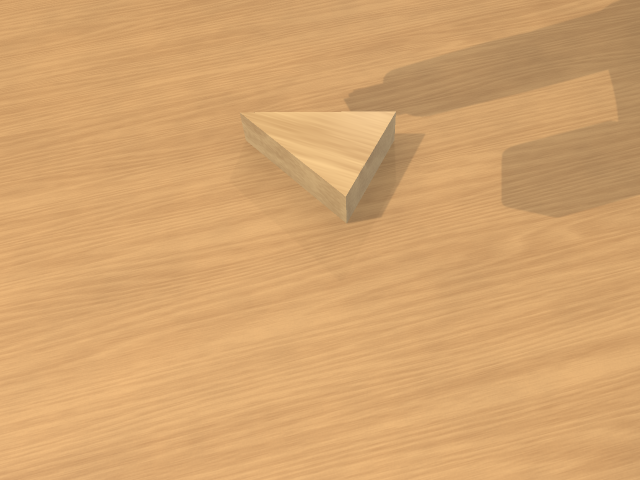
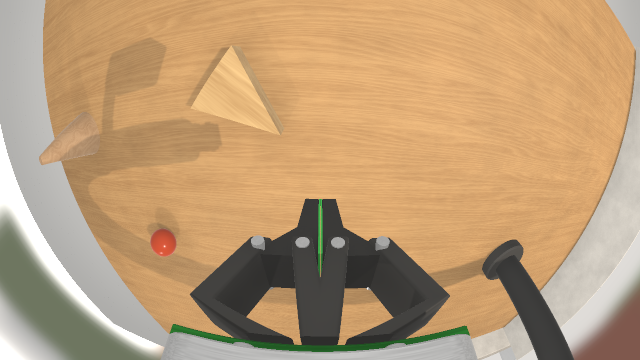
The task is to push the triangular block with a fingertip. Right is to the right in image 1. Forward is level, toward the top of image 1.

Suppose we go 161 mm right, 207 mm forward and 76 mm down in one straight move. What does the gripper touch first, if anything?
Nothing
